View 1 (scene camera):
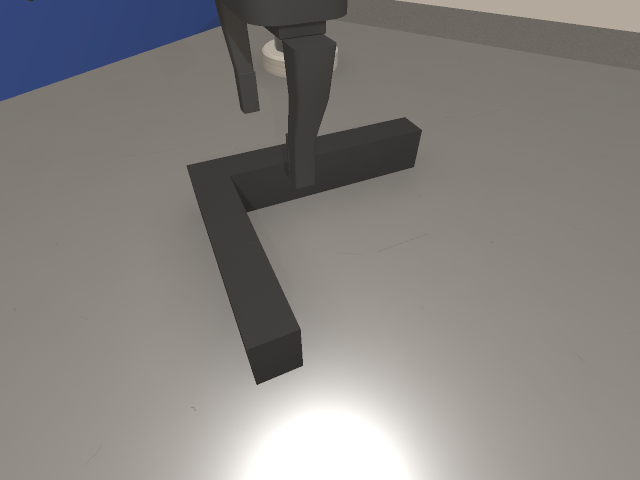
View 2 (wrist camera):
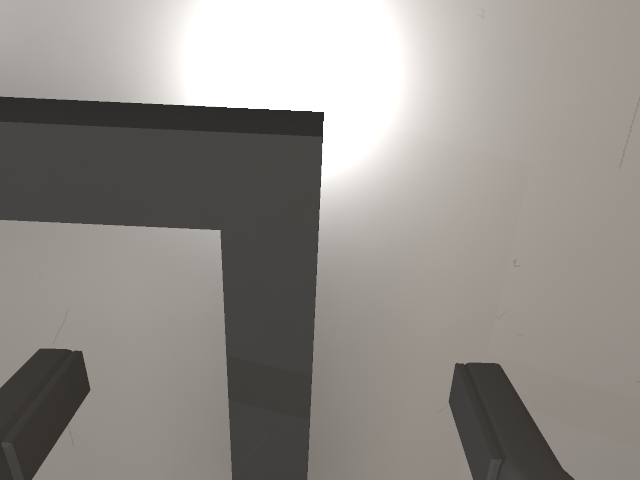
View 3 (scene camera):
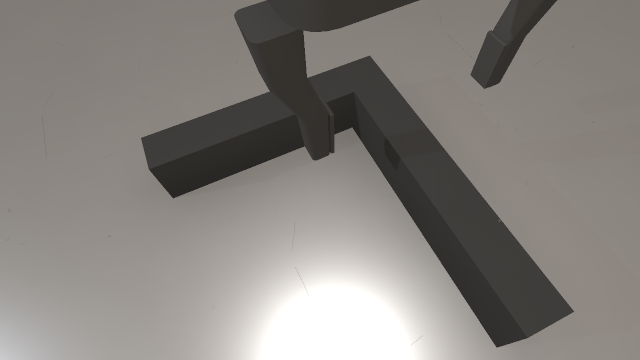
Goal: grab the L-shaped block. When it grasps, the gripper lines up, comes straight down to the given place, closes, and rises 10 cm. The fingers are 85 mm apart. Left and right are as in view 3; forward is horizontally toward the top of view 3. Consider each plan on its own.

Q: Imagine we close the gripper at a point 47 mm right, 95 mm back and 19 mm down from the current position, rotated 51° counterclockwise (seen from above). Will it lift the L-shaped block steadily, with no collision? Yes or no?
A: No

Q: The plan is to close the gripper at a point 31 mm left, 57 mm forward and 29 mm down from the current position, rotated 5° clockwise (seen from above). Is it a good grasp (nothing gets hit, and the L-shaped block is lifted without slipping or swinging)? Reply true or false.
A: false

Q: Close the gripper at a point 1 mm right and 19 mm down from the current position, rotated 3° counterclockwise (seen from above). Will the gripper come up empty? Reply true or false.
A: false

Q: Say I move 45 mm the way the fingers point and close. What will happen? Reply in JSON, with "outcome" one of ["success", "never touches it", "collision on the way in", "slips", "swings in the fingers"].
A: {"outcome": "collision on the way in"}

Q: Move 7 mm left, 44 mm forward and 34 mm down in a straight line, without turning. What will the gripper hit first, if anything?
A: The L-shaped block

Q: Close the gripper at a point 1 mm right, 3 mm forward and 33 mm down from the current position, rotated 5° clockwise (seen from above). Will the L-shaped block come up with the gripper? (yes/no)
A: yes
